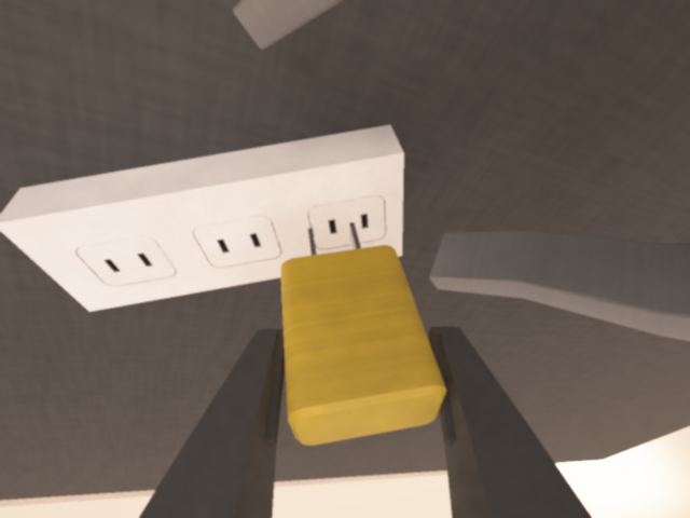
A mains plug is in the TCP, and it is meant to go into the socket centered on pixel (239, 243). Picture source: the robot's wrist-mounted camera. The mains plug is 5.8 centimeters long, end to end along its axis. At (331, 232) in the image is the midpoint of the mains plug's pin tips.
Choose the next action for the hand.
Roll the mains plug 4° counterclockwise, as seen from its rear end. Move the mains plug 31.4 mm left and 26.2 mm farther from the camera. Then slide it straight in.
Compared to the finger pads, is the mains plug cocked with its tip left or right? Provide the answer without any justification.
left
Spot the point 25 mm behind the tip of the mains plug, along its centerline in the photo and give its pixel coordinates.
(344, 294)
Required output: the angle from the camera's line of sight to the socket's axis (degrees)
44
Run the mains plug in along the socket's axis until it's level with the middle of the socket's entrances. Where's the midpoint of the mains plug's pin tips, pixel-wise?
(323, 187)
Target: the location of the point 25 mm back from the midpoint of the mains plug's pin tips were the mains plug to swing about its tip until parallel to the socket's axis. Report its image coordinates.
(342, 296)
